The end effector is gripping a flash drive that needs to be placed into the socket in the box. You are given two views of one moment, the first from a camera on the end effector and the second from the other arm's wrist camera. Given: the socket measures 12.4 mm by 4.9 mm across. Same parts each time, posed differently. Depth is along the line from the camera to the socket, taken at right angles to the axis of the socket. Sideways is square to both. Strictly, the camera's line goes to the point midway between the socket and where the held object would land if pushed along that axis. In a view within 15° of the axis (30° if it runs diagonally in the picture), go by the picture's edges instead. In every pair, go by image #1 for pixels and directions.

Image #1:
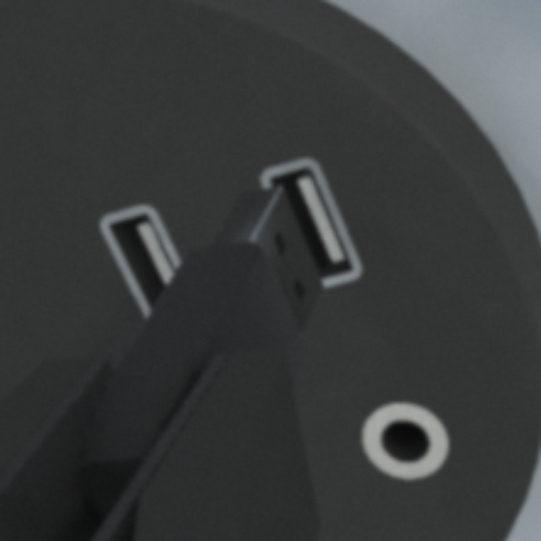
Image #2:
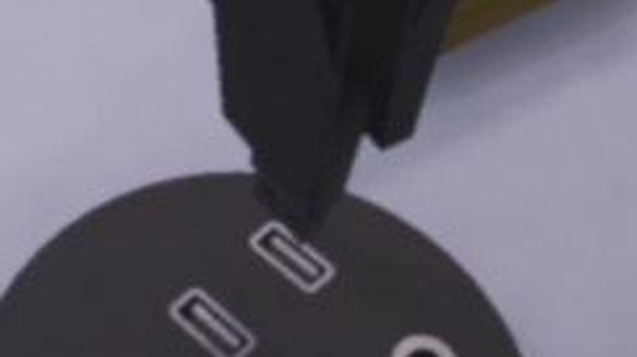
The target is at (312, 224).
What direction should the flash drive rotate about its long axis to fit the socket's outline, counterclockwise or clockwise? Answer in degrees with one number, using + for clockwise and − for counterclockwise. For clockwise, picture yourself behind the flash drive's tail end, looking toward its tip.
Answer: -4
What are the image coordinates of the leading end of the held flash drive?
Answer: (284, 239)

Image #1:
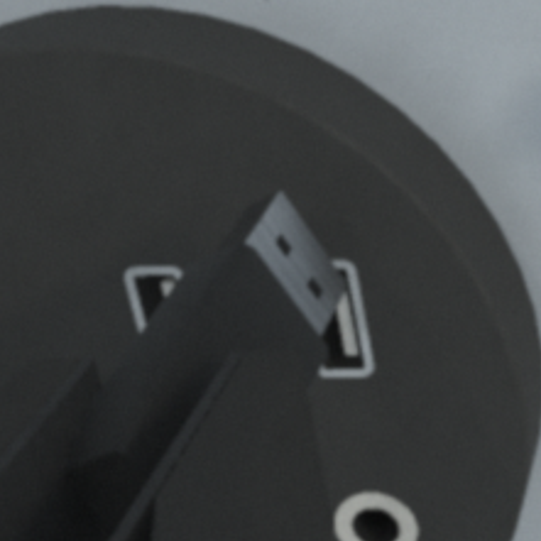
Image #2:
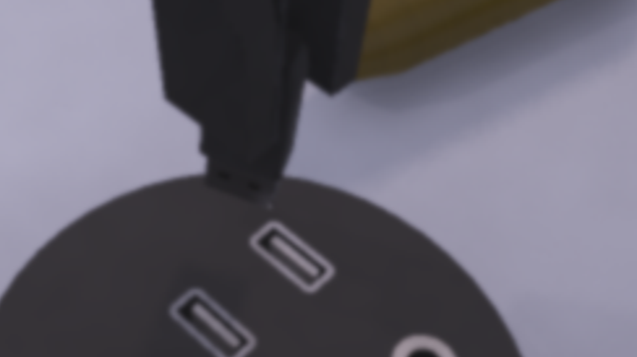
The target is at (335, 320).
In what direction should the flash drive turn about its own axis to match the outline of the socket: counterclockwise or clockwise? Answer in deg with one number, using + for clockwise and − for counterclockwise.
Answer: 23
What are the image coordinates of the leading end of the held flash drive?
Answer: (299, 246)
